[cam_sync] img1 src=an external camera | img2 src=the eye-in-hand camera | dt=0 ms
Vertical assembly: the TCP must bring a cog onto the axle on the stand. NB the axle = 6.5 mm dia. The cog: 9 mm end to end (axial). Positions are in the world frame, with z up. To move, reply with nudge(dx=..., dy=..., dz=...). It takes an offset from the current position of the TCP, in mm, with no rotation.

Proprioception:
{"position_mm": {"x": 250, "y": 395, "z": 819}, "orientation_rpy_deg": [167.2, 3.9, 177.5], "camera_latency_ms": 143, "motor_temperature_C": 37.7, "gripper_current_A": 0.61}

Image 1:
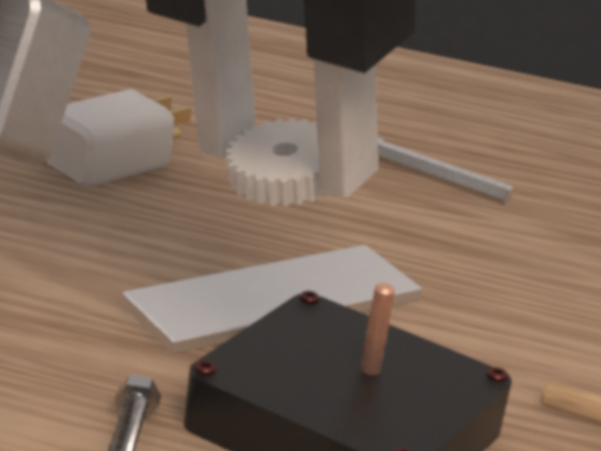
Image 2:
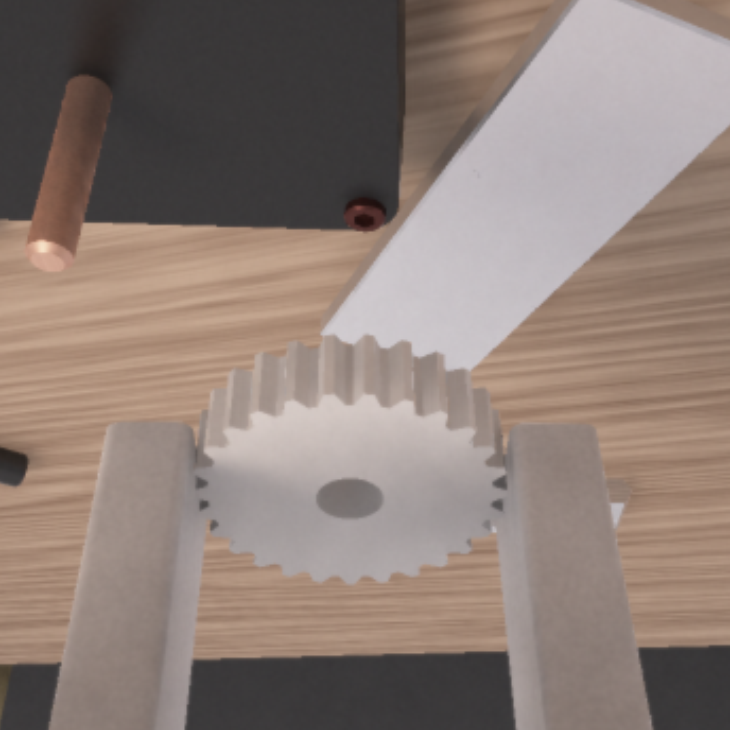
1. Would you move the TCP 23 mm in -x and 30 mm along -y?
nudge(dx=-23, dy=-30, dz=0)
